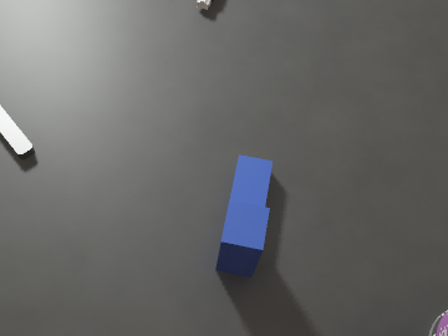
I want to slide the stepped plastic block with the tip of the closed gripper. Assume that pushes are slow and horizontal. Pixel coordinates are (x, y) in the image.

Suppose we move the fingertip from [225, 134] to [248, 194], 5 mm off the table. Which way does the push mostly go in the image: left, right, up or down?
down

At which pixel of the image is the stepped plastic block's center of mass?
[243, 224]

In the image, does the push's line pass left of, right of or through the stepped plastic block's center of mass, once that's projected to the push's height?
Right of it

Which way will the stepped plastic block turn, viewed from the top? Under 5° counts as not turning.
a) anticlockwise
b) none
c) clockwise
c
